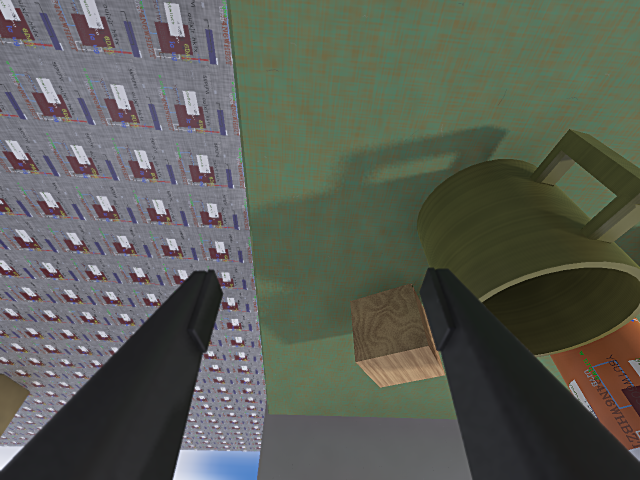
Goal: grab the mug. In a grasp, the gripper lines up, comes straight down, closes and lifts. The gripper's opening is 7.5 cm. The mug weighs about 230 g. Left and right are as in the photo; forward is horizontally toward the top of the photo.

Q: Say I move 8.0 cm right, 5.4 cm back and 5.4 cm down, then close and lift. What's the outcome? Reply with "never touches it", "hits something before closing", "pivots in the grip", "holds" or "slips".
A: holds

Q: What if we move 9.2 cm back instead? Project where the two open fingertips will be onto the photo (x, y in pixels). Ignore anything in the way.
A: (255, 381) and (385, 381)

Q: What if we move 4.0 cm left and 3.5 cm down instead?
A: (150, 220) and (316, 219)

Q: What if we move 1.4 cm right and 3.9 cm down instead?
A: (269, 215) and (431, 213)

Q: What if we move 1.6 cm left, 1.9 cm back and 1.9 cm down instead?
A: (204, 274) and (368, 272)
